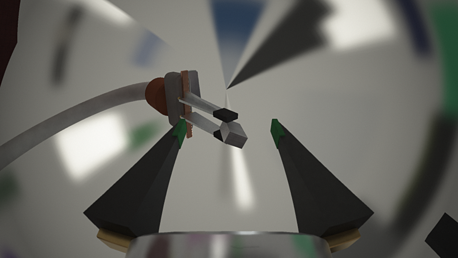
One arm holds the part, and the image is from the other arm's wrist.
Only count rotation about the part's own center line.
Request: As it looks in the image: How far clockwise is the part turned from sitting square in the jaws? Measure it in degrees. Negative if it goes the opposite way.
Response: 25

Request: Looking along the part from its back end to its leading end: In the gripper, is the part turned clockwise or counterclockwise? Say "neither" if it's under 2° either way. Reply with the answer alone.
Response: Counterclockwise

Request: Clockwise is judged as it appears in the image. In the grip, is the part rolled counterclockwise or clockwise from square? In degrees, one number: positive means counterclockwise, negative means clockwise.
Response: -25

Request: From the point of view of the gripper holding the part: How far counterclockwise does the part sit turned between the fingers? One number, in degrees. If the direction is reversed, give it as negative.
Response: 25
